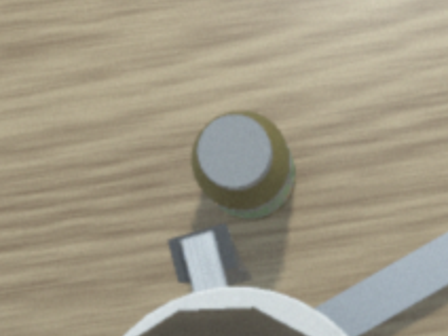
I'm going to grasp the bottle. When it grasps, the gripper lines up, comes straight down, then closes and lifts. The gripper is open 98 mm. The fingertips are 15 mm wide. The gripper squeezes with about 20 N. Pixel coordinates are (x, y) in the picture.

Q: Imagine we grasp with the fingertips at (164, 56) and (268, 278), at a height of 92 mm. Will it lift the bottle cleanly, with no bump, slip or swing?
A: Yes
